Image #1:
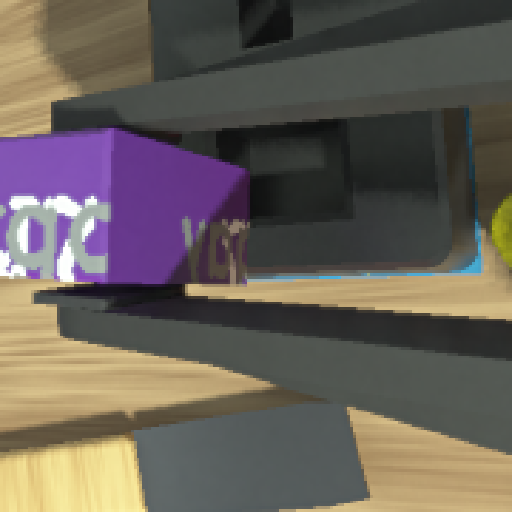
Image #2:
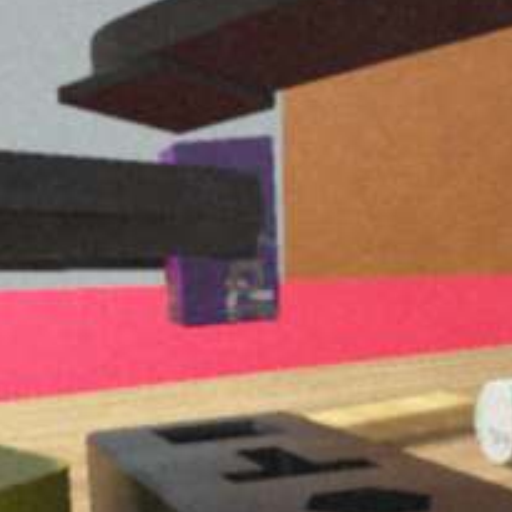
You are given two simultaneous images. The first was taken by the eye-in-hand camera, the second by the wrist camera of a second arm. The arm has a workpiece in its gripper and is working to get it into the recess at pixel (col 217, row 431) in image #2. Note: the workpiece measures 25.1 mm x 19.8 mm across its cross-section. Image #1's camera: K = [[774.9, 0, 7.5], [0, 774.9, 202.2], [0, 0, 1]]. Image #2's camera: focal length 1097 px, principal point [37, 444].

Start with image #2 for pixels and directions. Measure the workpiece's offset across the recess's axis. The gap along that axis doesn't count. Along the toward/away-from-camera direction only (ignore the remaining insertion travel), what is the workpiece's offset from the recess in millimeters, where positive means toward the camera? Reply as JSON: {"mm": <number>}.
{"mm": -15.6}
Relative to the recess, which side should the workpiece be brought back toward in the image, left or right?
Left
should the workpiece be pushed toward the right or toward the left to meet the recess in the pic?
toward the left
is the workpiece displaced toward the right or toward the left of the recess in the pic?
toward the right
